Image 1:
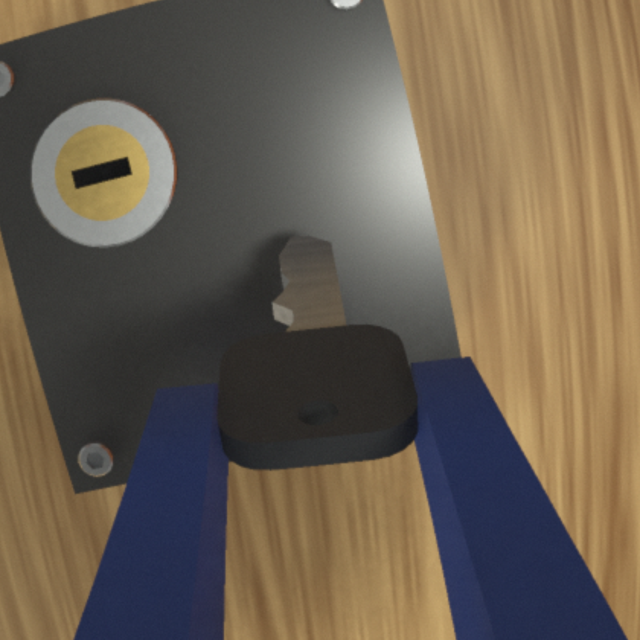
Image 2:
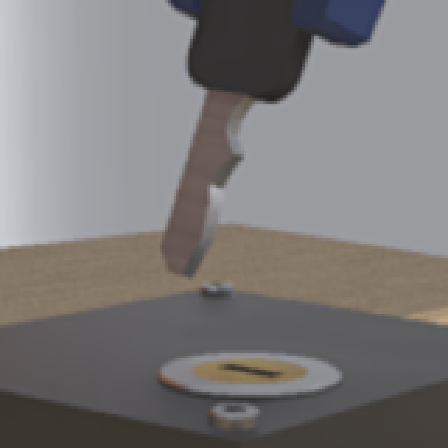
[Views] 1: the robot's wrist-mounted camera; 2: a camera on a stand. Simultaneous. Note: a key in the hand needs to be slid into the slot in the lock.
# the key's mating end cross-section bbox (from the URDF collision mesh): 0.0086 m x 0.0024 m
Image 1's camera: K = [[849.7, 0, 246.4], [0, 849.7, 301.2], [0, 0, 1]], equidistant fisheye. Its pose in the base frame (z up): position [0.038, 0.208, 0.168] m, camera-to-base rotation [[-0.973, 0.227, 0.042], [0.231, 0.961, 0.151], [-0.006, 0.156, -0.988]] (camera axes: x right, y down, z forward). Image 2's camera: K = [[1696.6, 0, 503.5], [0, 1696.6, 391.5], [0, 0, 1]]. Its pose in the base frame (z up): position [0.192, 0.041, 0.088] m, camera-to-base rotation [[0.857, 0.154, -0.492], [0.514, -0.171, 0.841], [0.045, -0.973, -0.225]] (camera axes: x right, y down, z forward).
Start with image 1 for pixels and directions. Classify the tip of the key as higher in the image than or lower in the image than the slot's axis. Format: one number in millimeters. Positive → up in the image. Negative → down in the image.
-10.3

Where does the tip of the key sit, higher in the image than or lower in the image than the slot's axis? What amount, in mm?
10.3 mm lower

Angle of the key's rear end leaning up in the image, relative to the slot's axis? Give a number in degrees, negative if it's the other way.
-20

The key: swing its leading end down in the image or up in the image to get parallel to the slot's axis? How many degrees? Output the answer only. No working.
20° down

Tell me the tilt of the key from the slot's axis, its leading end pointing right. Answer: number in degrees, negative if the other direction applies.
0

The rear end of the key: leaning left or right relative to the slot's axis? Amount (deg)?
0°

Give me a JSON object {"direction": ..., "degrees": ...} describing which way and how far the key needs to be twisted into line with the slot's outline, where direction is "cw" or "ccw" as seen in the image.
{"direction": "ccw", "degrees": 6}
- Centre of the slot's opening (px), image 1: x=101, y=172
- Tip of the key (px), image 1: x=300, y=244
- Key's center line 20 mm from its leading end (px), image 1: x=307, y=313
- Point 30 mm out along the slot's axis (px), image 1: x=56, y=174
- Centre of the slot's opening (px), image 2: x=250, y=370
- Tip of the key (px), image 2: x=180, y=275
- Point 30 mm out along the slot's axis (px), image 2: x=253, y=129
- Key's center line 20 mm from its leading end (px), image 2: x=221, y=139
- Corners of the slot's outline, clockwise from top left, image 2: x=214, y=367, x=229, y=363, x=285, y=374, x=271, y=378
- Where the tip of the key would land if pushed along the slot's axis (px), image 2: x=180, y=324
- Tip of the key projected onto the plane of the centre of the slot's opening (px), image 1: x=297, y=240

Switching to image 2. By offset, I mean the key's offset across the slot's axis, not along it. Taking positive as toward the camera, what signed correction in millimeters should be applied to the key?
+29.8 mm

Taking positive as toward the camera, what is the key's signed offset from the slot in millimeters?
-29.8 mm

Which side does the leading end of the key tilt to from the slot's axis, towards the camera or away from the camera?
Towards

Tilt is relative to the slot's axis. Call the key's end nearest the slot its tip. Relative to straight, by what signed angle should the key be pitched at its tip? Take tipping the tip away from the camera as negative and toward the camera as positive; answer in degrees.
-12°

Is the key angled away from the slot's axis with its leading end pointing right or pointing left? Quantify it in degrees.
16° left

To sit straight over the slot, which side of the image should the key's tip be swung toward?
Right
